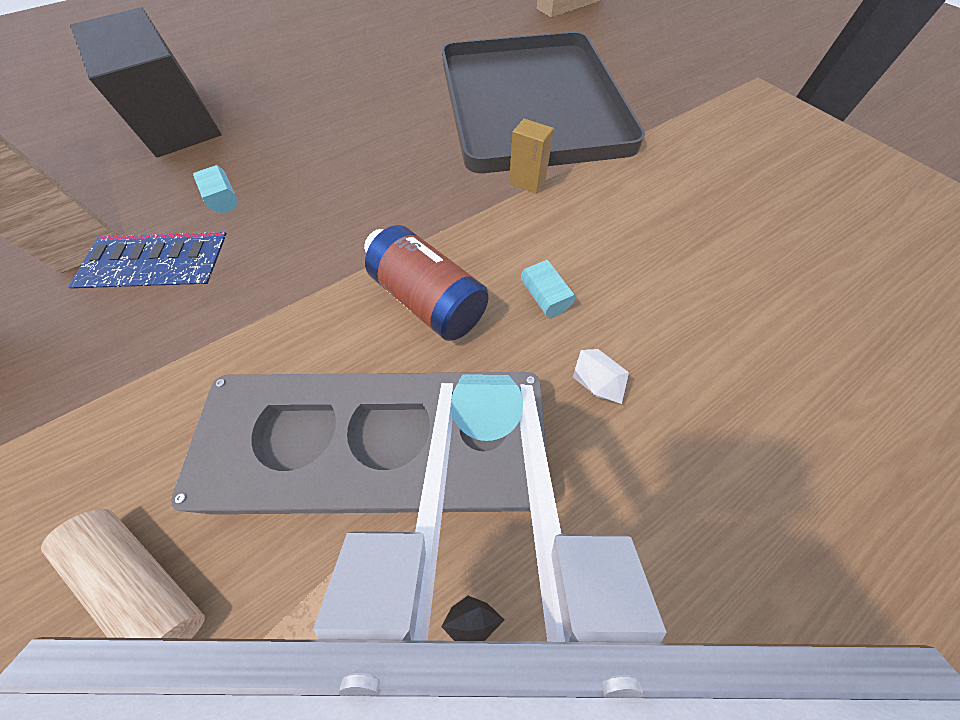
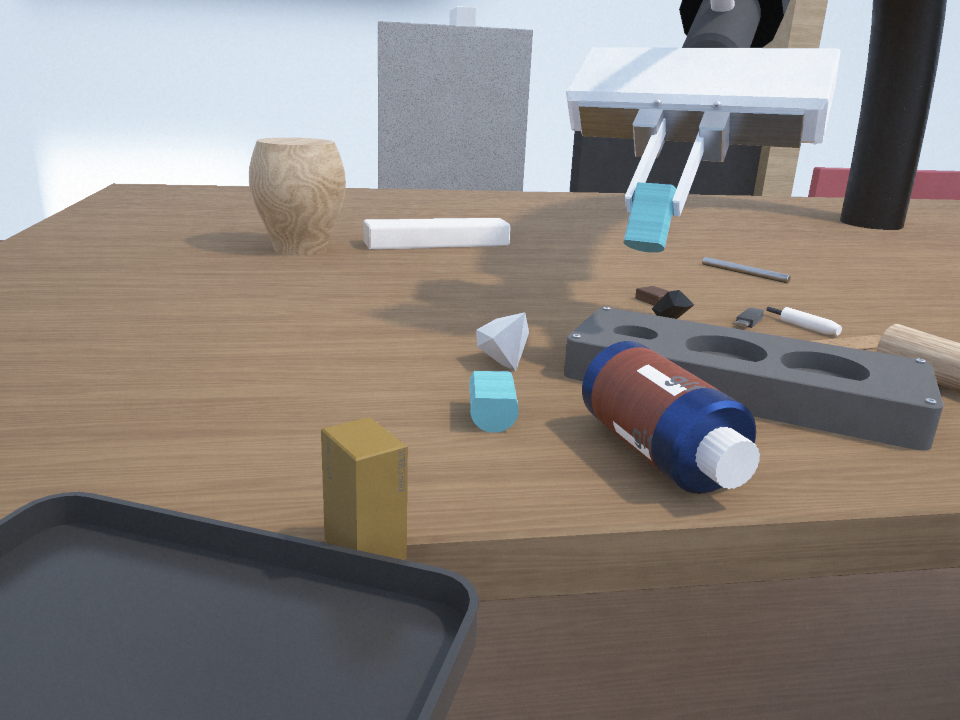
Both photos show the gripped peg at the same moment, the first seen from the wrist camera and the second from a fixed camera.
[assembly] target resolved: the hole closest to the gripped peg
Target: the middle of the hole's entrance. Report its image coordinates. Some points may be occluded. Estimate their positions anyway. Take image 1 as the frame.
(483, 427)
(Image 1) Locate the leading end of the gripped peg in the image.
(485, 390)
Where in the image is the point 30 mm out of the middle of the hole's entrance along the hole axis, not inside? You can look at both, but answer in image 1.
(482, 407)
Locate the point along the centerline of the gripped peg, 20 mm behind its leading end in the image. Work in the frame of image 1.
(486, 398)
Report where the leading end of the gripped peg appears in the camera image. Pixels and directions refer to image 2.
(643, 245)
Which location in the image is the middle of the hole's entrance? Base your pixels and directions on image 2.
(635, 332)
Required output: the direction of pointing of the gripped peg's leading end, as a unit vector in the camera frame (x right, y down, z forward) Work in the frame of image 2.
[-0.24, 0.96, -0.12]
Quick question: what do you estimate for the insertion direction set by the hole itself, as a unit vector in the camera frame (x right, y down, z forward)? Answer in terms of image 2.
[-0.04, 0.93, 0.36]
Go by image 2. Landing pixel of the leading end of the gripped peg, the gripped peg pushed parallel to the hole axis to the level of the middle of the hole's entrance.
(633, 332)
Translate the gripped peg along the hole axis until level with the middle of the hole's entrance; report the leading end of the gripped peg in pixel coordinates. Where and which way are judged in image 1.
(485, 426)
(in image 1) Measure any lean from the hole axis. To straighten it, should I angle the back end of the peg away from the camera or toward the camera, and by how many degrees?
Away from the camera, 30 degrees
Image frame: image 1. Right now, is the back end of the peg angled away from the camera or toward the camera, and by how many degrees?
Toward the camera, 30 degrees
